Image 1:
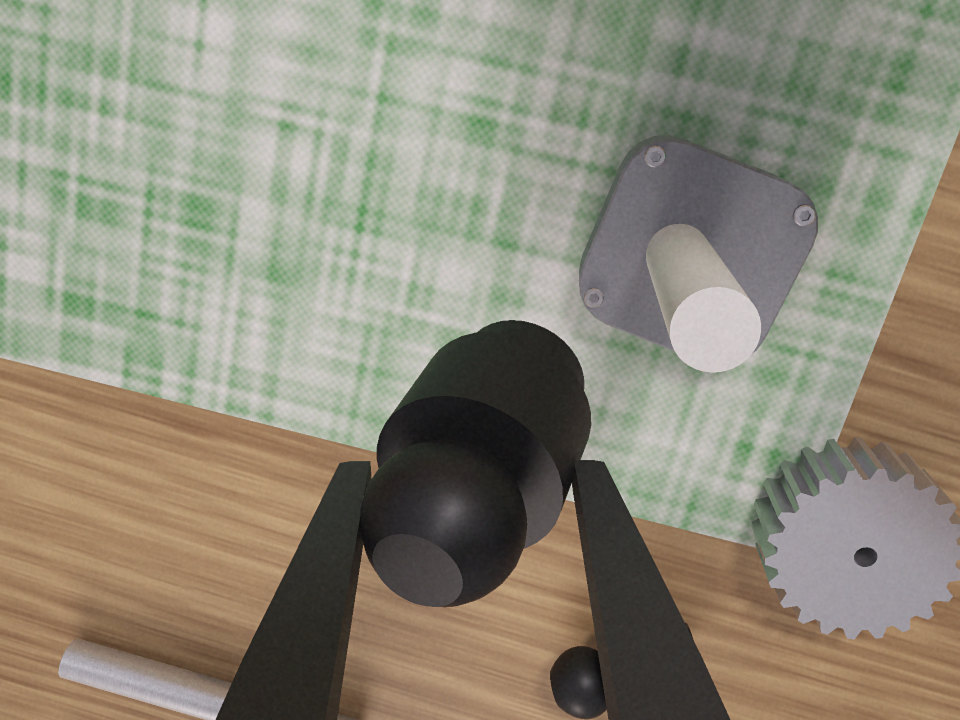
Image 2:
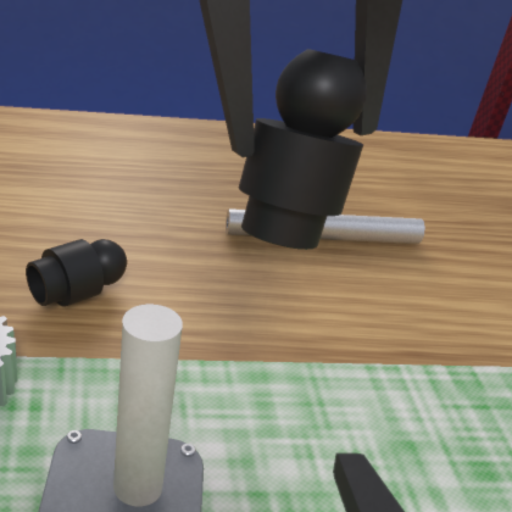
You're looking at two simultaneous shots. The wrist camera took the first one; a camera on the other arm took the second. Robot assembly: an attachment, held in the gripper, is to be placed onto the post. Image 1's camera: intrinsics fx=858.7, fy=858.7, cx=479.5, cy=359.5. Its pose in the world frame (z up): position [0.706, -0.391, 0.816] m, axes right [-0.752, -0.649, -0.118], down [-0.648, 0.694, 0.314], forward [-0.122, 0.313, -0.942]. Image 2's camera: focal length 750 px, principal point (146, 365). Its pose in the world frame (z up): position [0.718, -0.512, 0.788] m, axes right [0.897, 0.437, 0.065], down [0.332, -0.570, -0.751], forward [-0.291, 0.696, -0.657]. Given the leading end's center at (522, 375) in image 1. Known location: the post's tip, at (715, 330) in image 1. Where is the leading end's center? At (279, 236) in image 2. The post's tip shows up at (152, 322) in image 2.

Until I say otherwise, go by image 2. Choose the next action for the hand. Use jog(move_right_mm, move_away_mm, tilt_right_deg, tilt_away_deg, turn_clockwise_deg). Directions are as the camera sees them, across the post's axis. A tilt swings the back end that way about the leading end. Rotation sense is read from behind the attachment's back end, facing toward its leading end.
jog(-27.5, -14.3, -6, -17, 0)
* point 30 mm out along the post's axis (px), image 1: (746, 393)
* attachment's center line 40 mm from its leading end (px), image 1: (422, 560)
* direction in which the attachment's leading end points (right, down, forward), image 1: [0.32, -0.51, 0.80]
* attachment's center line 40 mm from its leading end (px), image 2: (329, 62)
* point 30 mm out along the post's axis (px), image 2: (162, 215)
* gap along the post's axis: 20.5 mm
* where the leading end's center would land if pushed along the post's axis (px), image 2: (264, 304)
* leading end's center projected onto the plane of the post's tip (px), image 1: (531, 335)
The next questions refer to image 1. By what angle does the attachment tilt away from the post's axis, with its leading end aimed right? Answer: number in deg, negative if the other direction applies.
+14
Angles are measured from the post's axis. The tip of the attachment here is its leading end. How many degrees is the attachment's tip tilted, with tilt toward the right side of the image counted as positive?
14°
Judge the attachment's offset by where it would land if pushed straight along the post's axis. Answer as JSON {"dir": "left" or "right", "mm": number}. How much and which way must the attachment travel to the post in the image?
{"dir": "right", "mm": 30.8}
